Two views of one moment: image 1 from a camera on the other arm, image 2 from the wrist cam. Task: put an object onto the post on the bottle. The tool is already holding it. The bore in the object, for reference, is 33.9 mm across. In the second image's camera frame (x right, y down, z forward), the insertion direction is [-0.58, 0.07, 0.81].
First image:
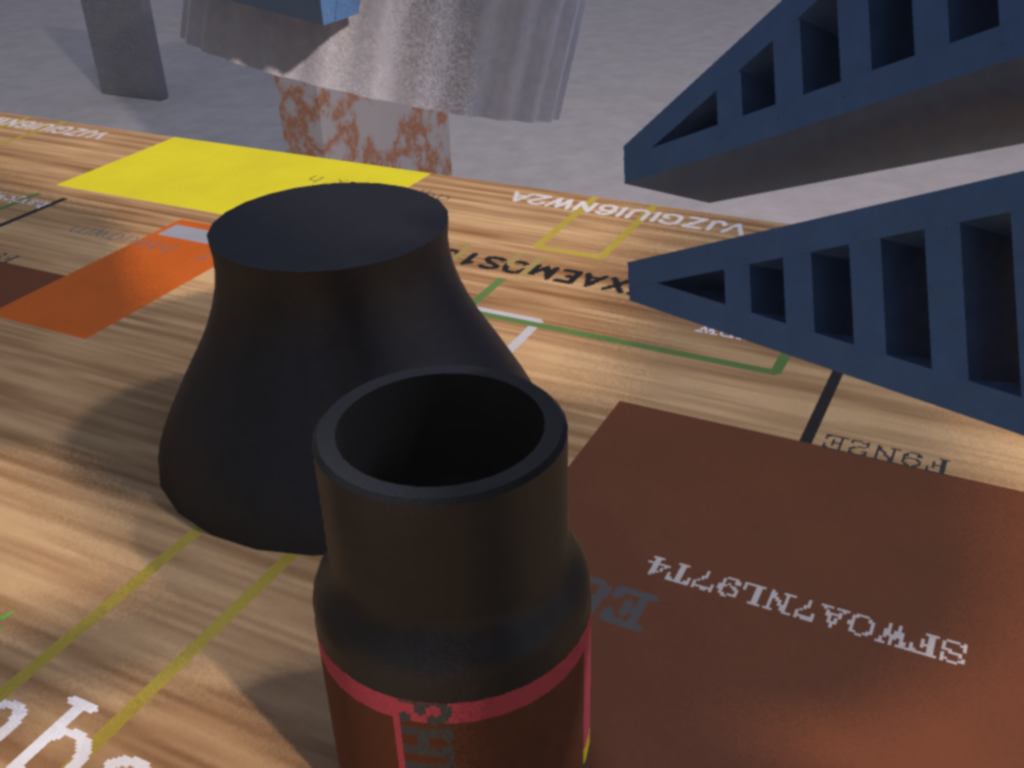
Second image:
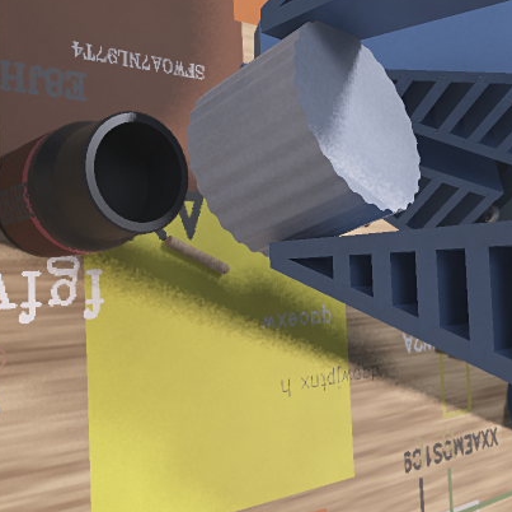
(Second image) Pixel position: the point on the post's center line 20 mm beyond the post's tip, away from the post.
[182, 159]
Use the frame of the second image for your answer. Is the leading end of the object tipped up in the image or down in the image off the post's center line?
Down
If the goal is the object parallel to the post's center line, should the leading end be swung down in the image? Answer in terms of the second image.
No
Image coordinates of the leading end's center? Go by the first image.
[376, 74]
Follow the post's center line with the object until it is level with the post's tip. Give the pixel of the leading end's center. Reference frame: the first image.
[412, 453]
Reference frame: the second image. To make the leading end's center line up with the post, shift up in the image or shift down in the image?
Up
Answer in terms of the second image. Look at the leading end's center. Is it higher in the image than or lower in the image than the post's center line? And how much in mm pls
Lower, 7 mm
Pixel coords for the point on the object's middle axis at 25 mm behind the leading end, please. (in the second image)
[354, 117]
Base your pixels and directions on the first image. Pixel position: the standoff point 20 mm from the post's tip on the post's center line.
[429, 281]
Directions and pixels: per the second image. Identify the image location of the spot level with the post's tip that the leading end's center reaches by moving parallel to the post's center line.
[140, 198]
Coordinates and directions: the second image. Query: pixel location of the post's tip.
[139, 172]
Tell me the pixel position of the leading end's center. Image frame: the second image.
[254, 171]
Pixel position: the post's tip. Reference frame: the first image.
[440, 425]
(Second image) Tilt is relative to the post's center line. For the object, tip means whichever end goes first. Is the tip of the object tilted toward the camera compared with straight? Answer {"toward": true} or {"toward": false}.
{"toward": true}
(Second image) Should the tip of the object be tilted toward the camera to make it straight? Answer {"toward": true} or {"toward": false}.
{"toward": false}
